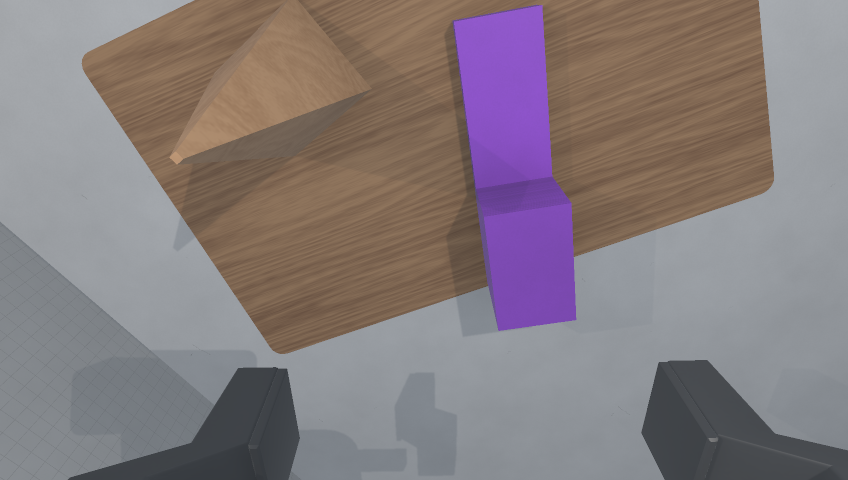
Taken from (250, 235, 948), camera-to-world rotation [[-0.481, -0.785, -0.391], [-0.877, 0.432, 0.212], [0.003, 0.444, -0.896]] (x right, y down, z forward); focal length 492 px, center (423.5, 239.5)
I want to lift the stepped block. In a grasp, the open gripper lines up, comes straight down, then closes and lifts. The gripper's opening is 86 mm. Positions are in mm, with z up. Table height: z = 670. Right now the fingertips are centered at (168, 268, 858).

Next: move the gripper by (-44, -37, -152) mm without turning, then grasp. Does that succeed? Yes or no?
Yes

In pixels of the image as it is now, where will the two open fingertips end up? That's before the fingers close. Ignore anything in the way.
(464, 223) and (624, 220)
